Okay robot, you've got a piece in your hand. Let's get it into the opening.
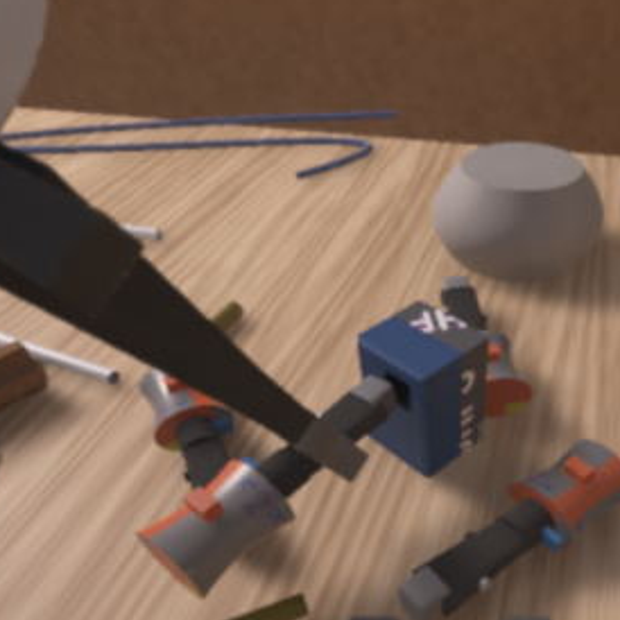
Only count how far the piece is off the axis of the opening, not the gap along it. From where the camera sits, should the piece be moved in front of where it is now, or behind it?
in front

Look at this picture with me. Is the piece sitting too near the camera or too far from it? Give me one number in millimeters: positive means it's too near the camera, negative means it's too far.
-4.0 mm

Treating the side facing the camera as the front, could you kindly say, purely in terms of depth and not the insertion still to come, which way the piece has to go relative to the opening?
Toward the front

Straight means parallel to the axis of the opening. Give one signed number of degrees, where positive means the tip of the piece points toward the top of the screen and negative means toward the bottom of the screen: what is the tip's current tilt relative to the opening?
6

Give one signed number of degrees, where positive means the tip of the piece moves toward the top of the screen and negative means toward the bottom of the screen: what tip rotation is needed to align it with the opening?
-6

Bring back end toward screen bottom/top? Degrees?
Toward screen top, 6°

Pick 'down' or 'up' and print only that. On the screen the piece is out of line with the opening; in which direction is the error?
up

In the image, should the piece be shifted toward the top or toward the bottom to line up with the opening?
Toward the bottom

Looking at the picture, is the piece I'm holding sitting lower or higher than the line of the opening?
higher
